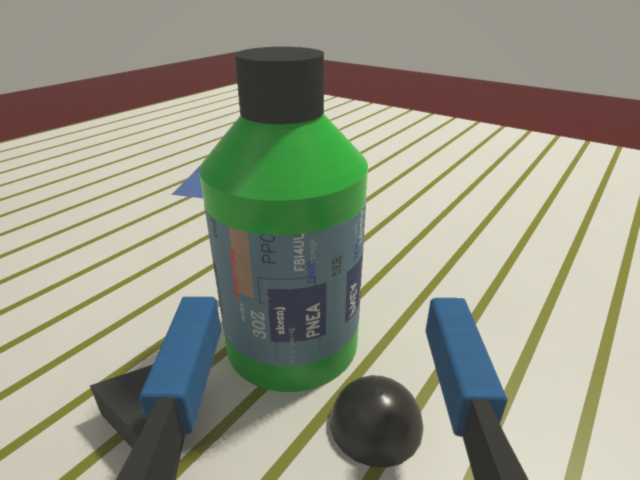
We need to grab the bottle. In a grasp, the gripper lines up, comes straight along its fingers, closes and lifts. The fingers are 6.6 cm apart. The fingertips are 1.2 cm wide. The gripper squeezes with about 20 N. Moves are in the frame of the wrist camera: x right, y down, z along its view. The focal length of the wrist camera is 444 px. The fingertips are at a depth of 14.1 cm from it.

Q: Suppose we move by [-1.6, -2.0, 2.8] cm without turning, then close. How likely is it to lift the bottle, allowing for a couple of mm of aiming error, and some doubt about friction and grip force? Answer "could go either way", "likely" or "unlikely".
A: could go either way
